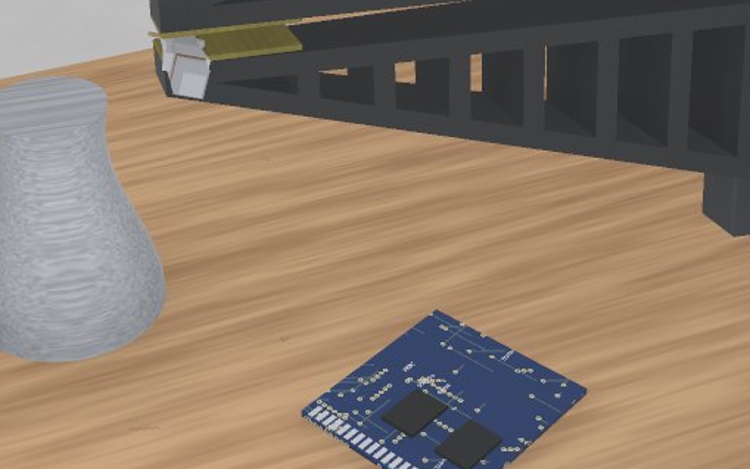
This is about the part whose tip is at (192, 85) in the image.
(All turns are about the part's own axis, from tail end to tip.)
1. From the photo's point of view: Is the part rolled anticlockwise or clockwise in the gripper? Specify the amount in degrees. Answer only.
17° clockwise

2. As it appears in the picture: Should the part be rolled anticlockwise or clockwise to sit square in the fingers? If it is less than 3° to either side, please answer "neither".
Anticlockwise

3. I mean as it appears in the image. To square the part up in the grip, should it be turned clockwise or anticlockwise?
Anticlockwise
